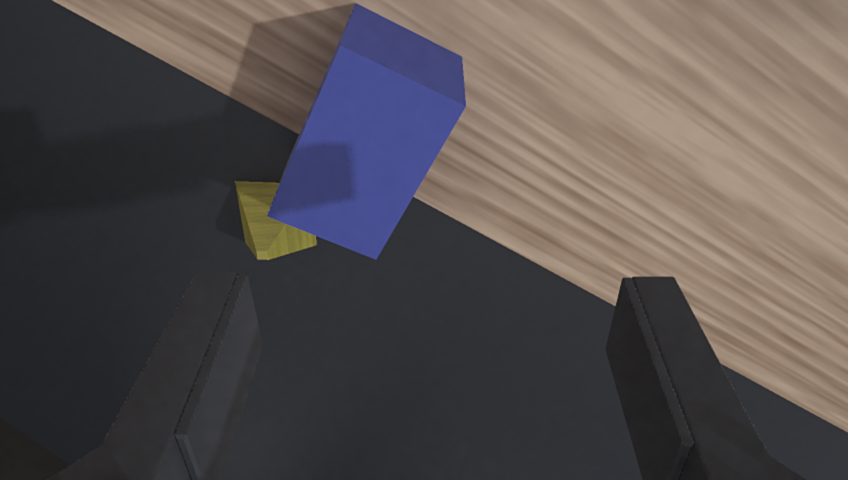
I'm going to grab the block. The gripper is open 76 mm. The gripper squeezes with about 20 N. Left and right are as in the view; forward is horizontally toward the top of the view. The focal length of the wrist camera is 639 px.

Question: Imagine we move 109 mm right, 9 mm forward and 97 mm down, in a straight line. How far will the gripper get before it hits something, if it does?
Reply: All the way

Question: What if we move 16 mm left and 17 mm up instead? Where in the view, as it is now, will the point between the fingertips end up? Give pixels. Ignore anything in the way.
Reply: (347, 371)

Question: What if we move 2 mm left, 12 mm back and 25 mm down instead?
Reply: (425, 279)

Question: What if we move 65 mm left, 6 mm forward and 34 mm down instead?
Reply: (176, 199)

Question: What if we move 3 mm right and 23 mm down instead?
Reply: (446, 247)
